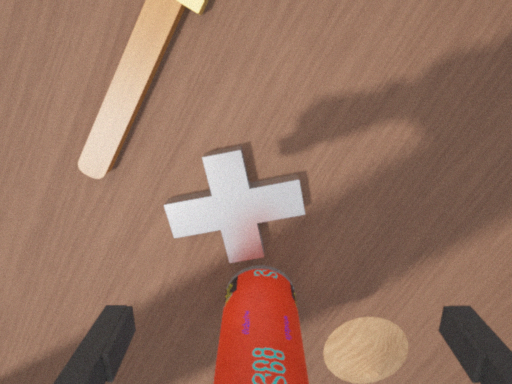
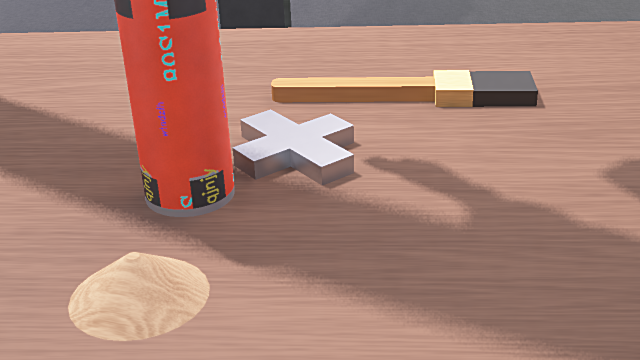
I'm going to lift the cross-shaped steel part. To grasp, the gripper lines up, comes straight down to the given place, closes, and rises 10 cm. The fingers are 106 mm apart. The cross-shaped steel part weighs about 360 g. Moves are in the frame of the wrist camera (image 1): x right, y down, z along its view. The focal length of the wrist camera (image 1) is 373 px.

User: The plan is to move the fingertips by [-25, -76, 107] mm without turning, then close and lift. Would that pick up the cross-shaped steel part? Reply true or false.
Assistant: false

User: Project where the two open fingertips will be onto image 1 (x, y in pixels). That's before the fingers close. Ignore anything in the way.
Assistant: [149, 140] and [317, 140]

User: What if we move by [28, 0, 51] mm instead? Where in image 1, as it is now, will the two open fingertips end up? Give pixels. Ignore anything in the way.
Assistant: [225, 281] and [444, 282]

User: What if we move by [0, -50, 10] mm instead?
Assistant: [143, 176] and [426, 176]

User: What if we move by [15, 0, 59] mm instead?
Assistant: [201, 278] and [411, 278]

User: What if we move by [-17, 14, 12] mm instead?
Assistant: [101, 344] and [380, 344]
